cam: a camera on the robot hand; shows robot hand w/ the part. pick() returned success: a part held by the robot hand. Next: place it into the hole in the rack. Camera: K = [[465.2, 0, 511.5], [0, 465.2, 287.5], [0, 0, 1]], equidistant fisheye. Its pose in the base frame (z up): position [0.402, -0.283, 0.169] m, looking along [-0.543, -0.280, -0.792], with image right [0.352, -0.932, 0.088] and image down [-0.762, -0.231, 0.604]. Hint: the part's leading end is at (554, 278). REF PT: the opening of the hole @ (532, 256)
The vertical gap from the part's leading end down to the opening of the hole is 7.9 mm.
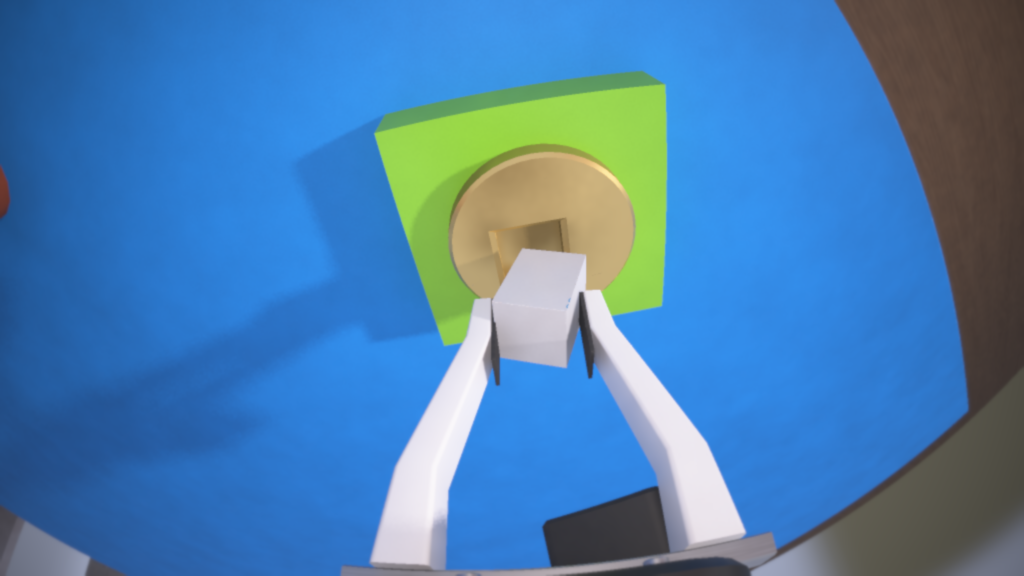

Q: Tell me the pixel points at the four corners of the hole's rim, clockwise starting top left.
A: (495, 235), (561, 223), (567, 276), (506, 287)

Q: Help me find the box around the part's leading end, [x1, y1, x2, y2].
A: [522, 248, 586, 307]

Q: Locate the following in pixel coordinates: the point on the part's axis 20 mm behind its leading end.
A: (539, 313)

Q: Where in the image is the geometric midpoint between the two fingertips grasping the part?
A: (538, 309)

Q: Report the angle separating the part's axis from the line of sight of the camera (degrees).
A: 36

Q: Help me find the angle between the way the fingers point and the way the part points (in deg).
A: 20

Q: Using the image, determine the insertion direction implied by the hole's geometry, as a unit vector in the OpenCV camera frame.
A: [-0.09, -0.60, 0.79]

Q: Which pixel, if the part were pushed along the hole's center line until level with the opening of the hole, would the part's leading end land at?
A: (551, 265)

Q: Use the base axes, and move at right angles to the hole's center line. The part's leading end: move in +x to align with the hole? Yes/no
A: yes

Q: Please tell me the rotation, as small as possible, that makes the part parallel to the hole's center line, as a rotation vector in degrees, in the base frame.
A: [22, 7, 0]

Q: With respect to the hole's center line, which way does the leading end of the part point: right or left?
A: right

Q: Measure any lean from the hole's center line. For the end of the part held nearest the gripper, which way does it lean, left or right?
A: left

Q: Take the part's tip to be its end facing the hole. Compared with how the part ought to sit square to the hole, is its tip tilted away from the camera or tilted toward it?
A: Away from the camera

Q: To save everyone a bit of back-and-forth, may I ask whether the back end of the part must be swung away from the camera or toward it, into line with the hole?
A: Away

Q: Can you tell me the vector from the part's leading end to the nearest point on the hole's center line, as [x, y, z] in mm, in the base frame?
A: [1.6, 7.9, 0.0]

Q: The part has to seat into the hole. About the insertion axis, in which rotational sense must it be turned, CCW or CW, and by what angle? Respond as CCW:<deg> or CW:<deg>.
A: CCW:4

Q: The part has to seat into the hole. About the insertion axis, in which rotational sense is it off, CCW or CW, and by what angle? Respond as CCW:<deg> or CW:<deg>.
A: CW:4

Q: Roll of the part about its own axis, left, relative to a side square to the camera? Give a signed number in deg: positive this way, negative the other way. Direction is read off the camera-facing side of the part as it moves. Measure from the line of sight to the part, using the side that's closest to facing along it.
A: 20

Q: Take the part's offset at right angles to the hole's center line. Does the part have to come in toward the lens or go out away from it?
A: in
